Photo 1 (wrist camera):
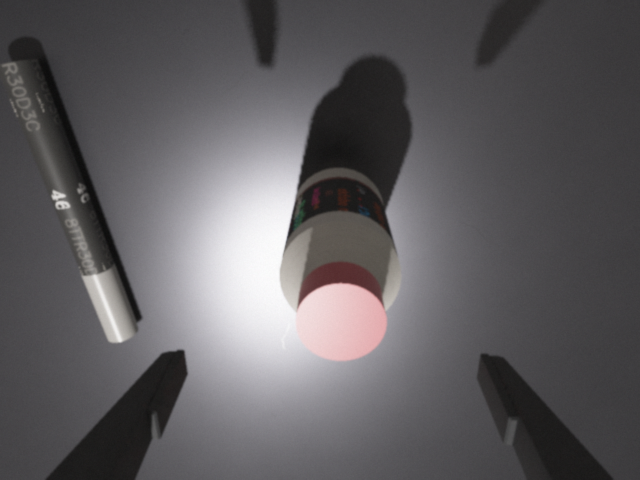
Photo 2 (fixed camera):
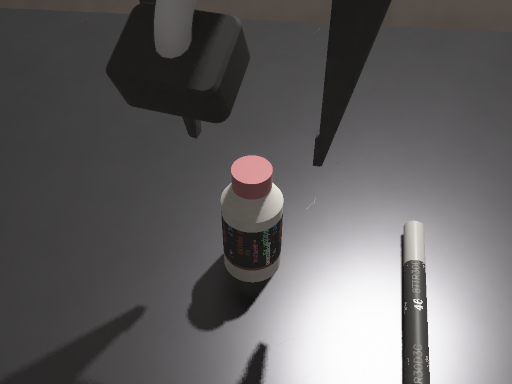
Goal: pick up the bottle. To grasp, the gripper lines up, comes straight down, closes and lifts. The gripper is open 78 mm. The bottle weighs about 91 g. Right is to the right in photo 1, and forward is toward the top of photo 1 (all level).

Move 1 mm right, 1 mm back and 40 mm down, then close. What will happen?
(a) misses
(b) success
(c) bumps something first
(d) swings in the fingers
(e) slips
b
